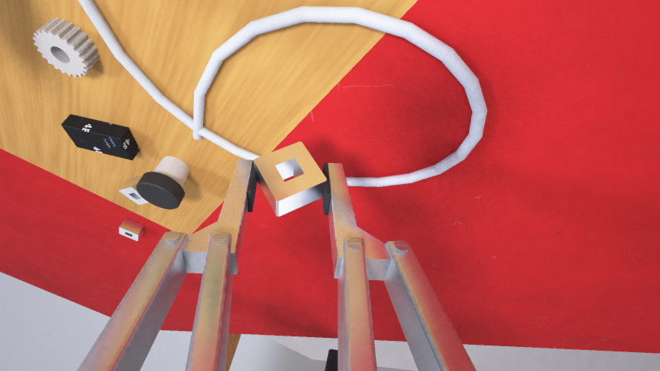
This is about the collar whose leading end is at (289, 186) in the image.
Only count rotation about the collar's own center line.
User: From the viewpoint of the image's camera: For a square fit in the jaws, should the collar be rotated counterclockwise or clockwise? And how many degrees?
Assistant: 29° clockwise
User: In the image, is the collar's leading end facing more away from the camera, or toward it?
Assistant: away
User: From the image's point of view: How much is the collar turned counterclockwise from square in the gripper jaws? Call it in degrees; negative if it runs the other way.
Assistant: 29
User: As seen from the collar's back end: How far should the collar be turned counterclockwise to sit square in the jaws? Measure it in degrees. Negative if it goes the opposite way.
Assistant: -29
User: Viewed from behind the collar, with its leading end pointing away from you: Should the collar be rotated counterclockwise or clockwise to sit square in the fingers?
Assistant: clockwise
